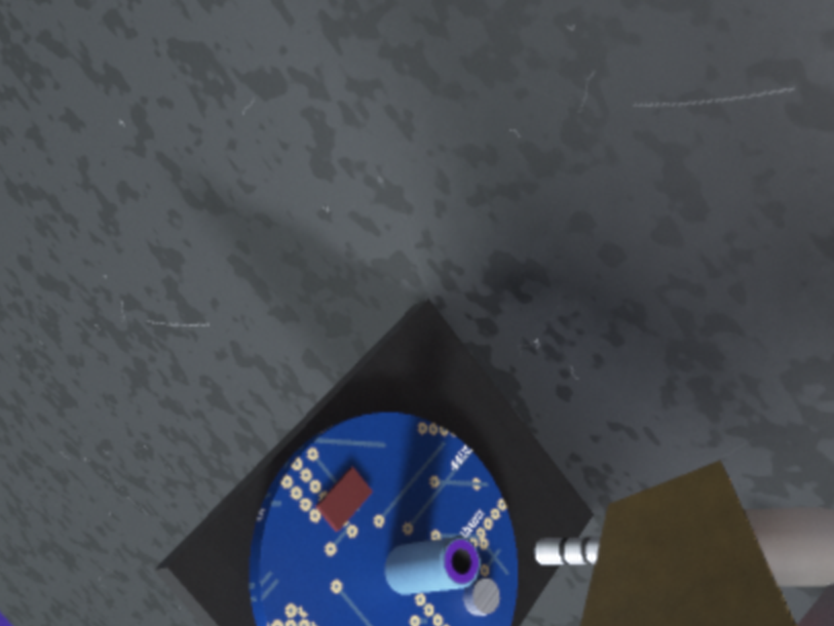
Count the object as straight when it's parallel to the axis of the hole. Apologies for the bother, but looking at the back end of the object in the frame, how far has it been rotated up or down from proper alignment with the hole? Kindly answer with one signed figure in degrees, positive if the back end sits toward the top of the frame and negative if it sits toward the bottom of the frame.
-5°
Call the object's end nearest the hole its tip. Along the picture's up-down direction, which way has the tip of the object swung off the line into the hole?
Upward
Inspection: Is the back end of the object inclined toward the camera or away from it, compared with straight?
The back end is inclined 14° away from the camera.
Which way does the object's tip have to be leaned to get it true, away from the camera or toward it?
Away
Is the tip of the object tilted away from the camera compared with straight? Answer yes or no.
no
